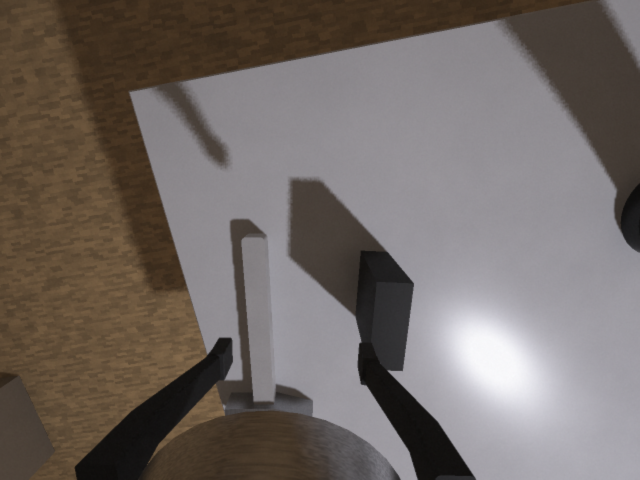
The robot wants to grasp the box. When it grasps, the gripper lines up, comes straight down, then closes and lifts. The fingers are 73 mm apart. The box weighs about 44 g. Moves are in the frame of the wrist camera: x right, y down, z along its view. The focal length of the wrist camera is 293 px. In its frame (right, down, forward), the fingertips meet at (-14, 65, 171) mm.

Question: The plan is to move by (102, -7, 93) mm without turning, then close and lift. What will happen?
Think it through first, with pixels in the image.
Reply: Open fingertips: (377, 303) and (458, 306)
Their height above the table: 45 mm
Way in: a finger hits the box at (377, 334).
Answer: A finger hits the box on the way in.

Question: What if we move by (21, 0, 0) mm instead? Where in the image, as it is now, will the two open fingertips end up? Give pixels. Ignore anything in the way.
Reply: (268, 350) and (393, 354)

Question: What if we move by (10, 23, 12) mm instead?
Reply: (254, 378) and (371, 382)

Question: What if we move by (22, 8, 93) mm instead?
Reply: (288, 320) and (369, 323)

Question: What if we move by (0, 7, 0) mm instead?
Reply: (232, 362) and (358, 366)
